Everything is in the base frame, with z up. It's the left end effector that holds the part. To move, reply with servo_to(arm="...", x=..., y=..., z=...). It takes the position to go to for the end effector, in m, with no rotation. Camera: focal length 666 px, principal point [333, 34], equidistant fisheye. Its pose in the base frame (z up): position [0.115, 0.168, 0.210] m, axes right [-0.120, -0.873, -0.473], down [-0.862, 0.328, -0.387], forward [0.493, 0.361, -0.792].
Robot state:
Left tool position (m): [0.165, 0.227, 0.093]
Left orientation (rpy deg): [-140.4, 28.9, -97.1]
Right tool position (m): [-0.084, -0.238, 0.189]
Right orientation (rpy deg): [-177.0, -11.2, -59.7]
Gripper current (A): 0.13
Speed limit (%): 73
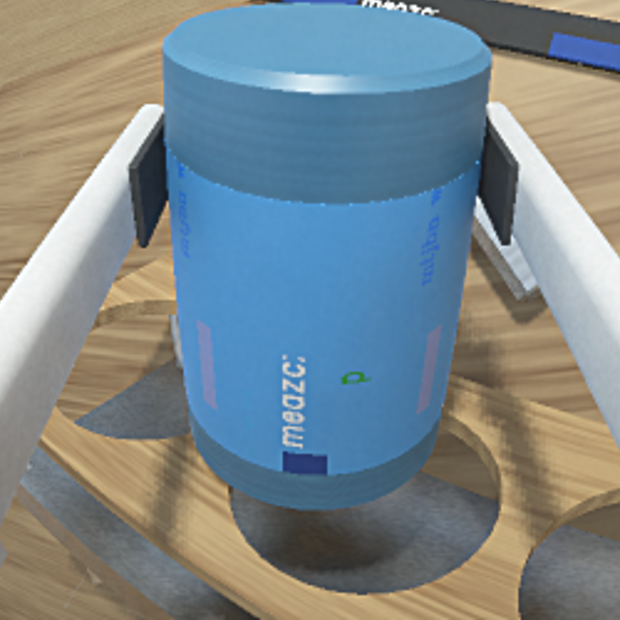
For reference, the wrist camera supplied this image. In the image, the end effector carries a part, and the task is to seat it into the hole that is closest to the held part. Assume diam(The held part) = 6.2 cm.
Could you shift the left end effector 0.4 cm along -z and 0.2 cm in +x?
servo_to(arm="left", x=0.167, y=0.227, z=0.089)
